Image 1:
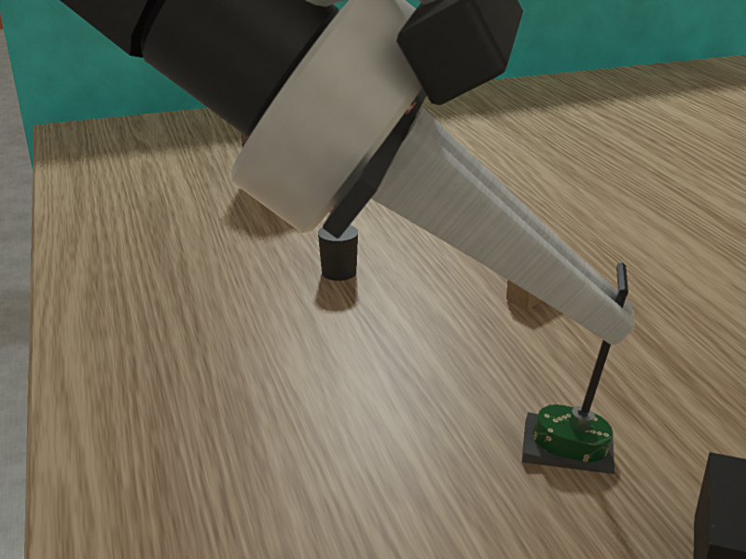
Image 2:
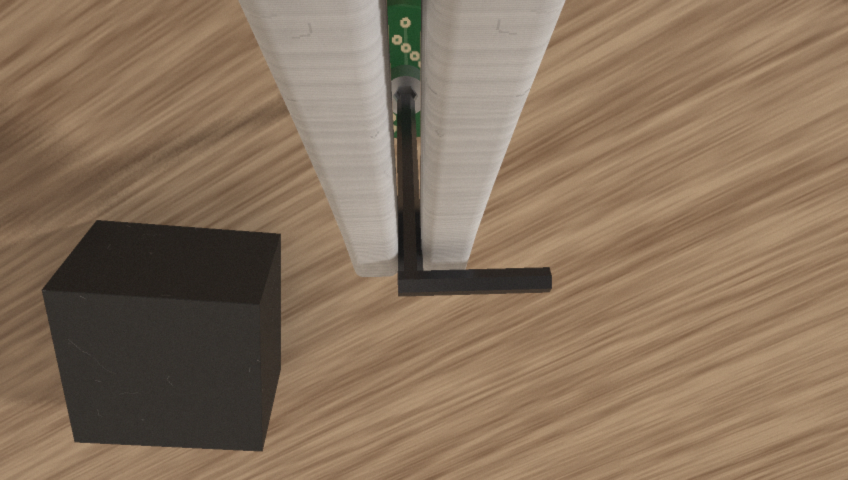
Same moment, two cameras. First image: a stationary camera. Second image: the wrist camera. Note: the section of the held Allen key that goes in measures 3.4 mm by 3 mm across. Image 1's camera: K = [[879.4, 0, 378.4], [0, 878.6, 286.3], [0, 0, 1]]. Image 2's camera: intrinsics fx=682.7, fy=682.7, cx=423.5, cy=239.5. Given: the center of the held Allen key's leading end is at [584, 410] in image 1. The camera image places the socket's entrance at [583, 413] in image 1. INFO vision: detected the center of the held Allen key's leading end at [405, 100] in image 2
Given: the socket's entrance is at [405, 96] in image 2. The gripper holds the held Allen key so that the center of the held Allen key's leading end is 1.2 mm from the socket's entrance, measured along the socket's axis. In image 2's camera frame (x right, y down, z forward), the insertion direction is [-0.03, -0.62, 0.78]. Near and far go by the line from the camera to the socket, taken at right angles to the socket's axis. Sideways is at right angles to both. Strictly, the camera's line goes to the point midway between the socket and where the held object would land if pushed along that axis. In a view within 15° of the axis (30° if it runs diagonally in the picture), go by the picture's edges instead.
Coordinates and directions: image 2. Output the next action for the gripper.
It's lined up and straight, so slide it straight in.

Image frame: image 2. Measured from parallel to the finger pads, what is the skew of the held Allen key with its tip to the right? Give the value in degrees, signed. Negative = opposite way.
0

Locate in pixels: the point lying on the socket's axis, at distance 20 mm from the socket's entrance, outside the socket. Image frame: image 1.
[597, 370]

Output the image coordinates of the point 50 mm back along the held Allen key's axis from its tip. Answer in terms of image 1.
[621, 296]

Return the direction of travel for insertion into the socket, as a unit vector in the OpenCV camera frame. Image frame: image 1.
[-0.13, 0.85, 0.50]

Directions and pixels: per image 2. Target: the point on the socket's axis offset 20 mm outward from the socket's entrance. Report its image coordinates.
[406, 149]

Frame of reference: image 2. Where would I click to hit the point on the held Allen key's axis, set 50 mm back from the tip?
[410, 271]

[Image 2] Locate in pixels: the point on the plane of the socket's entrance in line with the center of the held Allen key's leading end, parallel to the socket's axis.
[405, 97]

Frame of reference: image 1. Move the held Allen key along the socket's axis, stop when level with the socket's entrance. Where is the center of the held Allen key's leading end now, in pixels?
[584, 413]
